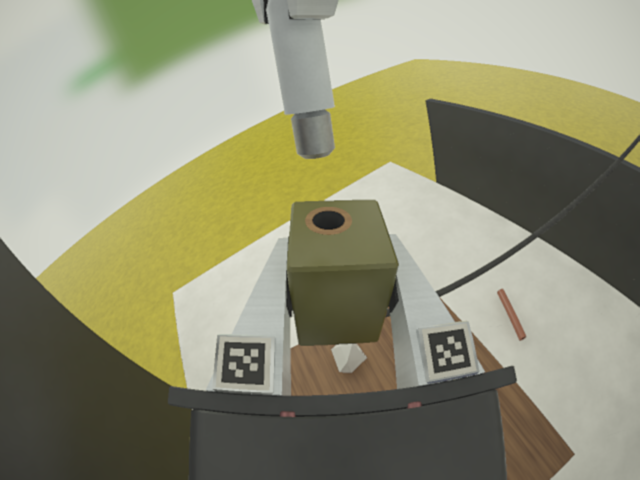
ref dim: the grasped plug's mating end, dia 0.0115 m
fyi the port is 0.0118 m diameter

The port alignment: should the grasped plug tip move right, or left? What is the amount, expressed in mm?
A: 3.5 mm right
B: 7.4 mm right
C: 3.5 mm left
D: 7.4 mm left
A
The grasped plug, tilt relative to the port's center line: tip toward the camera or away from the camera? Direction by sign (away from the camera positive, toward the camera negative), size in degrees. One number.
-11
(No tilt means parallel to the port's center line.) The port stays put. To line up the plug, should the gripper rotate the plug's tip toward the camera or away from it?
Rotate the tip 11° away from the camera.
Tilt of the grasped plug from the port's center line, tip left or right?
right
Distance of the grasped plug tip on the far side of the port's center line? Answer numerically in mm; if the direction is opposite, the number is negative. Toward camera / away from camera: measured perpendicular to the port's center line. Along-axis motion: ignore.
-2.1
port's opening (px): [328, 219]
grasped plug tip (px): [316, 155]
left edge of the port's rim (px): [312, 220]
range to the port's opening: 10.2 cm
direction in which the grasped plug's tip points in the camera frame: [0.15, 0.87, 0.47]
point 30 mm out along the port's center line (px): [328, 140]
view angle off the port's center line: 53 deg
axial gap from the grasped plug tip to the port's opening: 25.9 mm
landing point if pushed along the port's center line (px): [318, 223]
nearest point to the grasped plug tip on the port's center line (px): [328, 152]
